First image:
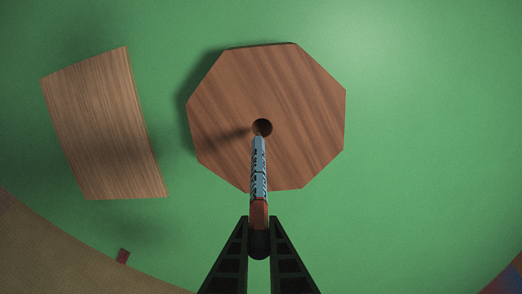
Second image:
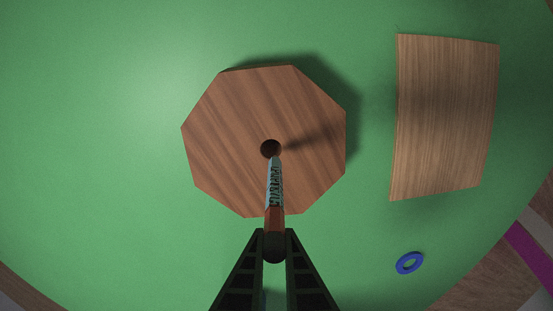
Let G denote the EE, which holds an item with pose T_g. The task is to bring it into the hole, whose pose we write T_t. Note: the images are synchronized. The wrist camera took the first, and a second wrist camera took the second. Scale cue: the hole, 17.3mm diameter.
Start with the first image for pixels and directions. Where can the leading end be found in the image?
[258, 131]

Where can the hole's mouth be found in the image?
[261, 128]

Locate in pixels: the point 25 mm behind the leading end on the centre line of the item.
[258, 147]

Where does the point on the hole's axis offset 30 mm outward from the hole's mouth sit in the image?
[262, 144]

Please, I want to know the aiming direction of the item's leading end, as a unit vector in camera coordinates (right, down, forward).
[-0.01, -0.54, 0.84]

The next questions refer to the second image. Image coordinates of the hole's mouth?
[271, 149]

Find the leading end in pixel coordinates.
[275, 155]

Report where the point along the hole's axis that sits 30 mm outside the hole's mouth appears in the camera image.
[270, 166]

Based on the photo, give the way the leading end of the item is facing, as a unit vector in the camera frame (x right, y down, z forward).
[0.01, -0.37, 0.93]

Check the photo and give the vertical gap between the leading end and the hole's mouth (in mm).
9.1

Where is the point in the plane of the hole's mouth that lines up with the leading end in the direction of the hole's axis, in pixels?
[275, 150]

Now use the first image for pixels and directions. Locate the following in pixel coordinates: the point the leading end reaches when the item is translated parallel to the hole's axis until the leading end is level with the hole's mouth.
[258, 127]

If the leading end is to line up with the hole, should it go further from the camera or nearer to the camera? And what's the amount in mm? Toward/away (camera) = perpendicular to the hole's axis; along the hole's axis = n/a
0.9 mm further

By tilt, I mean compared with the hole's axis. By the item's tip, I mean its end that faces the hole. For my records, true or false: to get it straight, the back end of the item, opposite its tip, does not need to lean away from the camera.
True

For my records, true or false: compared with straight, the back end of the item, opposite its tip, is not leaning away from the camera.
False

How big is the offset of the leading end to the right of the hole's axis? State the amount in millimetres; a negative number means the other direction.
-3.0

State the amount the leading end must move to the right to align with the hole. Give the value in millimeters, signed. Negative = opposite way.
3.0

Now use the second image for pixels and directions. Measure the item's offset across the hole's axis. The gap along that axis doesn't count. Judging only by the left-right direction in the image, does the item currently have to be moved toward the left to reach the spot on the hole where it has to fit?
Yes

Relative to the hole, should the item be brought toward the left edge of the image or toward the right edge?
It should be brought toward the left edge.
